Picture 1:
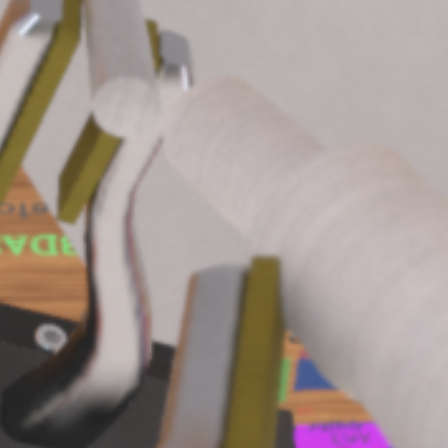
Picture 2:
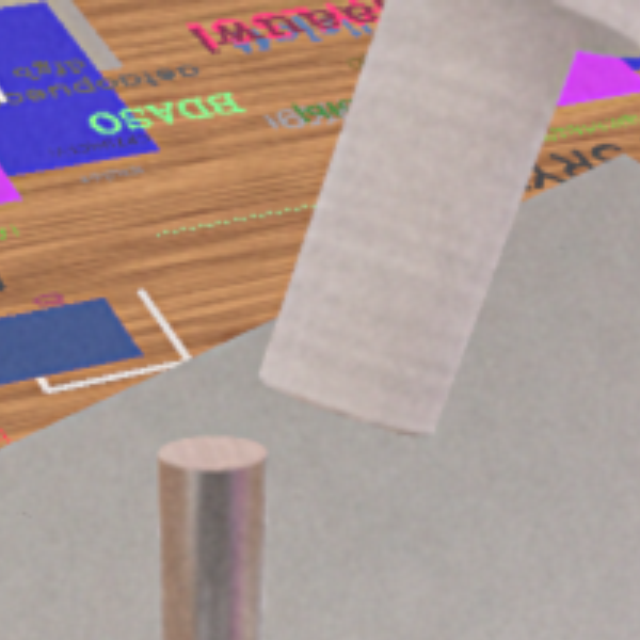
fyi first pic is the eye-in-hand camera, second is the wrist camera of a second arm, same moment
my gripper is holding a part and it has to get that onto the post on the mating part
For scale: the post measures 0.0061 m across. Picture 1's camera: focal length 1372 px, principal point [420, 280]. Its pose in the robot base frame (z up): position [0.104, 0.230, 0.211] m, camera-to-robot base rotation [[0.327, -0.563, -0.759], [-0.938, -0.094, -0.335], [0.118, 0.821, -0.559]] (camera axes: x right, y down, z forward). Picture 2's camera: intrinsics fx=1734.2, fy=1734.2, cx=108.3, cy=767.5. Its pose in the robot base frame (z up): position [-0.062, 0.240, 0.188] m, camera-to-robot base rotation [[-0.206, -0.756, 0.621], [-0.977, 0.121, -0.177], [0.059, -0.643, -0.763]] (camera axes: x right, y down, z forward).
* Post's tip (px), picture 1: [126, 107]
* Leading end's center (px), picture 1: [213, 126]
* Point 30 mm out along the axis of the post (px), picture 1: [152, 288]
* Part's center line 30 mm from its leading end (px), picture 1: [391, 287]
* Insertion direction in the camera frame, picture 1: [-0.23, -0.54, 0.81]
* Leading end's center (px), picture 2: [344, 408]
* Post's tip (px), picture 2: [212, 452]
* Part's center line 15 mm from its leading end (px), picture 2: [440, 137]
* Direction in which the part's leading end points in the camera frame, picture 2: [-0.30, 0.90, 0.32]
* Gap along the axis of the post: 2 mm
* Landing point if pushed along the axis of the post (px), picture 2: [342, 440]
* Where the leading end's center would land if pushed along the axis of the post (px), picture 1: [210, 117]
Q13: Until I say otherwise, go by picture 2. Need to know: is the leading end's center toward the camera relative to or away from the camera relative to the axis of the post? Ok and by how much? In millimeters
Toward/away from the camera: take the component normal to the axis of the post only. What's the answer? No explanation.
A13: Away, 2 mm
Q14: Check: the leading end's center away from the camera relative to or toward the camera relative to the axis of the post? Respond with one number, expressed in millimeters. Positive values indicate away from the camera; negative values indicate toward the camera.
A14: 2
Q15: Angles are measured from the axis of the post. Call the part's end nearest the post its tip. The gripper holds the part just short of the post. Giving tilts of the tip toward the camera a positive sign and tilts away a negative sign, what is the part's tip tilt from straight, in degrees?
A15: +10°
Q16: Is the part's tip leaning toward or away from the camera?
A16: It's leaning toward the camera.
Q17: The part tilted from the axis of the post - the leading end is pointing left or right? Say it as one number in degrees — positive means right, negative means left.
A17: -18
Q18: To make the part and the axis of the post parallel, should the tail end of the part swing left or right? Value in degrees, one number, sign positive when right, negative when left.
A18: -18
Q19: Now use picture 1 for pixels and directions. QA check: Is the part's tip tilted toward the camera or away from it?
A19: The tip is tilted 3° toward the camera.
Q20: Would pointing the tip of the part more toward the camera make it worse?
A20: Yes
